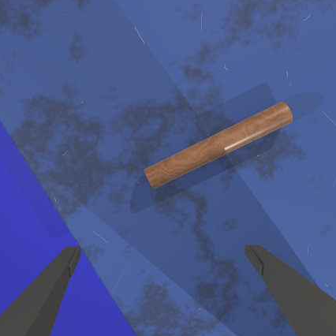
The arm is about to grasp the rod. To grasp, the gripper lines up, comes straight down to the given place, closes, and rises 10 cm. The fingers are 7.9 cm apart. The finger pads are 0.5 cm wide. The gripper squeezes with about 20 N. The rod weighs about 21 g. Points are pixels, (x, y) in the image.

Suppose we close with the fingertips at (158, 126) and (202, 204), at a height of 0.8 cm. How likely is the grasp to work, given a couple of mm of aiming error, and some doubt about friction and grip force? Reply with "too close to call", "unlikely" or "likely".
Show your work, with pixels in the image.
Way in: clear.
The fingers overlap it by 1.1 cm from their tips.
Width at the pads: 1.8 cm
Once gripped, the pads press on it head-on.
Weight: about 21 g
Center of mass: (215, 146), 3.3 cm horizontally from the middle of where it's gripped
The pads can hold that.
Answer: likely
